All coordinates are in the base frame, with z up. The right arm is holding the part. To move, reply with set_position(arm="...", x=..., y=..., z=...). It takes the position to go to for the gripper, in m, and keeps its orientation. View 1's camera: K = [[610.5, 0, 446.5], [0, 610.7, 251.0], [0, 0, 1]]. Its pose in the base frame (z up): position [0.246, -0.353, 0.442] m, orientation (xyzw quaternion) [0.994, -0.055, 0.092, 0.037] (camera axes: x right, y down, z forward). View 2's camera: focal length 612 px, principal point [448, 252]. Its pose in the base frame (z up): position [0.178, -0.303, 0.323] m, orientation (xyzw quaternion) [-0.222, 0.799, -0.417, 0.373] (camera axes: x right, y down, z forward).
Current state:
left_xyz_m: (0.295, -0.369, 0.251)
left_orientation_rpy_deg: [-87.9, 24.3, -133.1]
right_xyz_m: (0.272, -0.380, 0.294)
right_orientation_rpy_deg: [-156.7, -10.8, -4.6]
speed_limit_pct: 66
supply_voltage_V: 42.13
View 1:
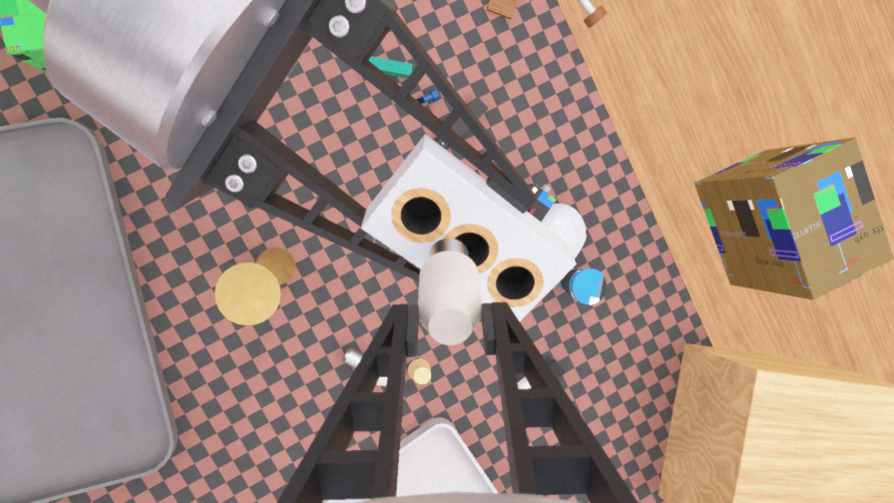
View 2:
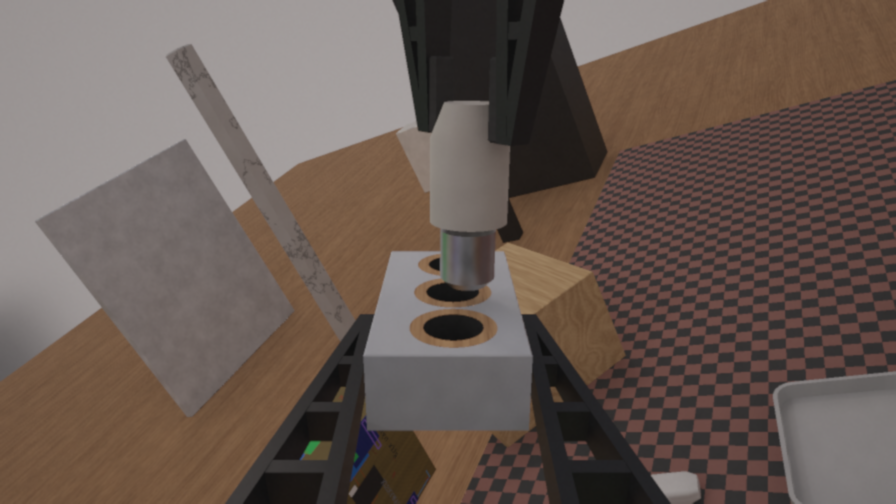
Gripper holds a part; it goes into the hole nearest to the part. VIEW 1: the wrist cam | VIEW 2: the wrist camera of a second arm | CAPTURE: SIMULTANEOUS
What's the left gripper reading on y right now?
-0.369

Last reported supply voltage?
42.13 V

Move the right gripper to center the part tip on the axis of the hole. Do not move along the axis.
set_position(arm="right", x=0.278, y=-0.382, z=0.295)
